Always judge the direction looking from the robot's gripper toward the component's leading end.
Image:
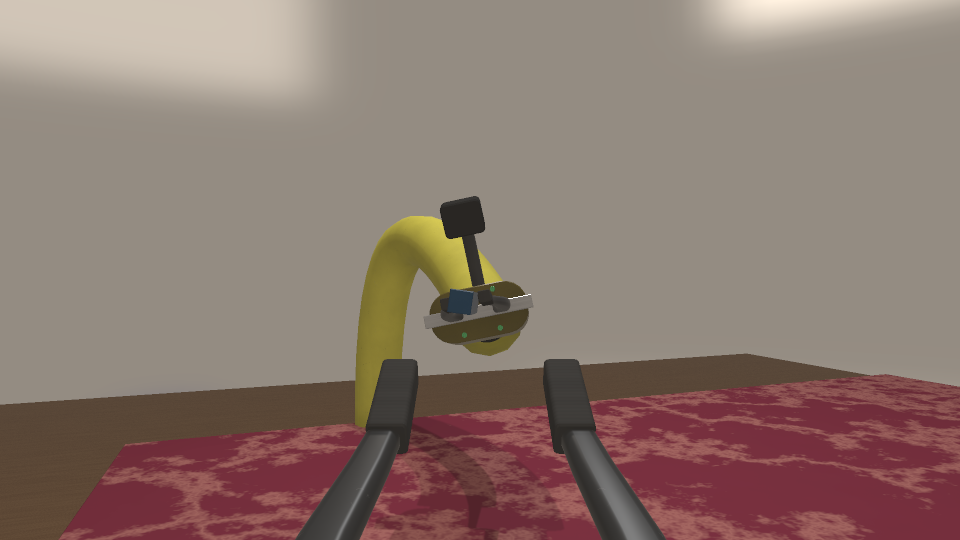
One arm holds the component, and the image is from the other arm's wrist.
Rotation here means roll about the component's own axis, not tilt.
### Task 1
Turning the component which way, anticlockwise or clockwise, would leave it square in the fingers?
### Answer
clockwise
